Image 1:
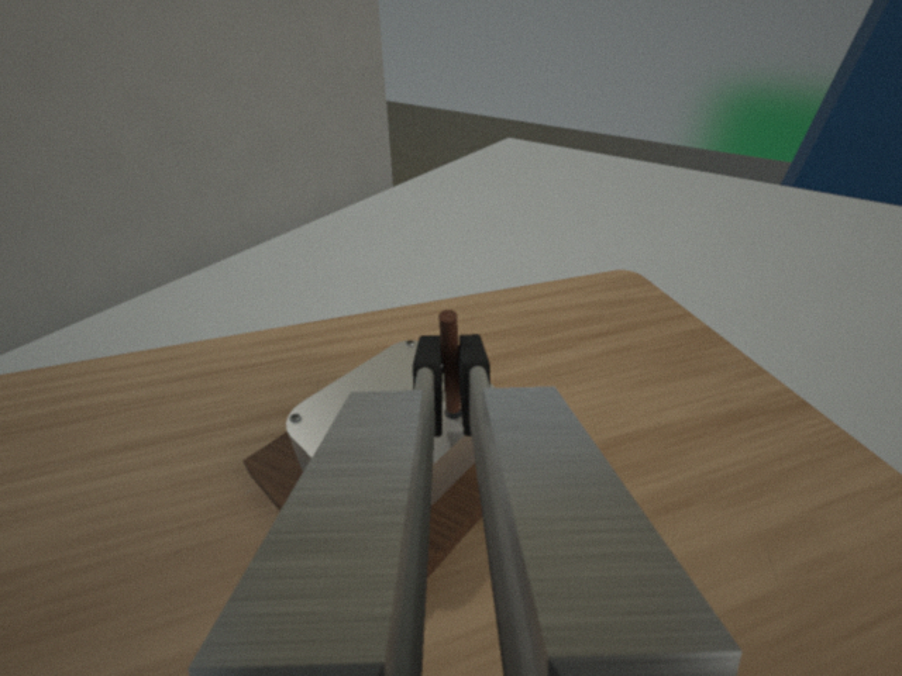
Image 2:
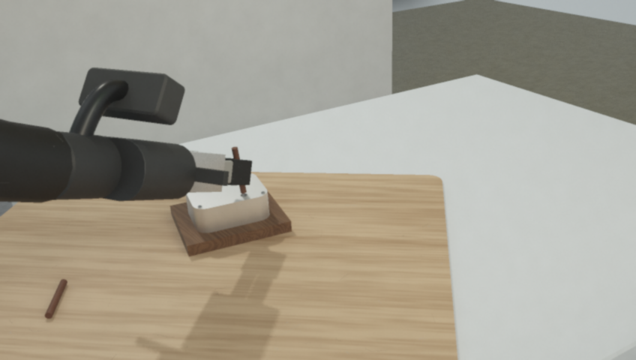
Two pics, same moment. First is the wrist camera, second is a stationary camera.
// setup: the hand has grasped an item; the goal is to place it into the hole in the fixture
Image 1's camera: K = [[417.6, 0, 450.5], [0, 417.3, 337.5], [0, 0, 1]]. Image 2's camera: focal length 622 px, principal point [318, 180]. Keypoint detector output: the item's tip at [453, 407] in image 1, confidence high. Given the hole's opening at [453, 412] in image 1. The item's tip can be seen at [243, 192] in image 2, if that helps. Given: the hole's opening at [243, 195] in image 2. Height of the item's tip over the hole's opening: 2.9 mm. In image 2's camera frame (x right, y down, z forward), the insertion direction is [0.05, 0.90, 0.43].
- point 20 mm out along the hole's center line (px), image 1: [453, 374]
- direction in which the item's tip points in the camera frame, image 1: [0.04, 0.73, 0.69]
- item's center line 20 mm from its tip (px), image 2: [239, 173]
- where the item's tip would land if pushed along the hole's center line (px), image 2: [243, 194]
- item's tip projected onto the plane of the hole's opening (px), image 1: [452, 412]

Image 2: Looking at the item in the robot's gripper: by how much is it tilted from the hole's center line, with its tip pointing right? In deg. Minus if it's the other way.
4.7

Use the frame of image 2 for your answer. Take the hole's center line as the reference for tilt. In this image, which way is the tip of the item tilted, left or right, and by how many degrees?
Right, 4.7 degrees

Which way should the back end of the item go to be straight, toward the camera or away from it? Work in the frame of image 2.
Away from the camera, by 2.1°.

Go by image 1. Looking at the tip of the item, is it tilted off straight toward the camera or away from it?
Away

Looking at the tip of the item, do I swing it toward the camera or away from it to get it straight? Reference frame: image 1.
Toward
